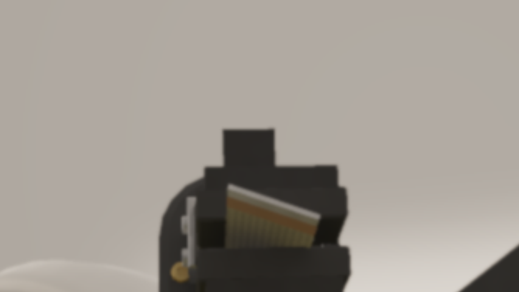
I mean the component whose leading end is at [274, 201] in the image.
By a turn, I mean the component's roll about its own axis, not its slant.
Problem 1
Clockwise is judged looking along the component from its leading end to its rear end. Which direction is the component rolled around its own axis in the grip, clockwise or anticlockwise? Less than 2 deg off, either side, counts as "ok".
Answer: clockwise

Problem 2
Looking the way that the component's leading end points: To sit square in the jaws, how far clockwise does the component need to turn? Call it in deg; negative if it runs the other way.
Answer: +21
